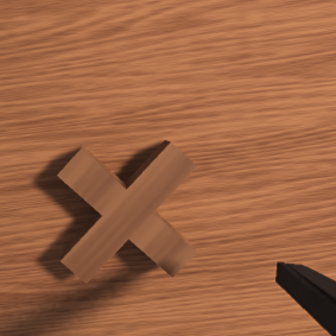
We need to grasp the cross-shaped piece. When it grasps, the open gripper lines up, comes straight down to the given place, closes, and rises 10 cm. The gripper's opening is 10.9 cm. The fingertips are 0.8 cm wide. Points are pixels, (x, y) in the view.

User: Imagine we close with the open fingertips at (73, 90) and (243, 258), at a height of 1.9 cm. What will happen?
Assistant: The fingers miss it, and close on air.
